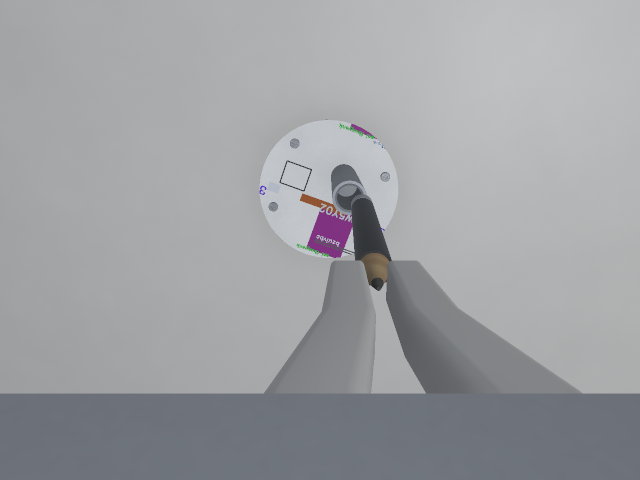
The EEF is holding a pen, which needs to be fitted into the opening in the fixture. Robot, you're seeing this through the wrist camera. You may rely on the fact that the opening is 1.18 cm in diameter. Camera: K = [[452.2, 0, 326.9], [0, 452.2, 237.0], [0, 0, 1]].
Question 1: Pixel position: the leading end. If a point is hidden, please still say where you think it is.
[361, 204]
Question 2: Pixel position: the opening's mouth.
[349, 198]
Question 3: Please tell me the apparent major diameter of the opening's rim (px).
25
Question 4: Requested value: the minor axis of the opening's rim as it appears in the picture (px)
25
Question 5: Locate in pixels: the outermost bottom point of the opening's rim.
[349, 210]
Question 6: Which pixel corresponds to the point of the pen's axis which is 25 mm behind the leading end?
[364, 216]
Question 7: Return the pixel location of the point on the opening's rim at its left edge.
[337, 198]
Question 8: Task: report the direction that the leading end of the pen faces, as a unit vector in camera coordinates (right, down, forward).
[0.04, -0.26, 0.97]
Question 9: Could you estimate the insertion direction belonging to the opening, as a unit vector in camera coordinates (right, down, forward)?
[0.00, -0.25, 0.97]
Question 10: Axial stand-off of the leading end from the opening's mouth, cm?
Unclear from nearly end-on: probably 0.00 to 1.90 cm. A side view would settle it.
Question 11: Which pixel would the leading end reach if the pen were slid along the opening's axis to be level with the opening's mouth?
[360, 201]
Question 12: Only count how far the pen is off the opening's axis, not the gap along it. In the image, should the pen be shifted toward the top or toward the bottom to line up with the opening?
Toward the top
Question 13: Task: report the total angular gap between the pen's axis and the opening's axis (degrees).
2
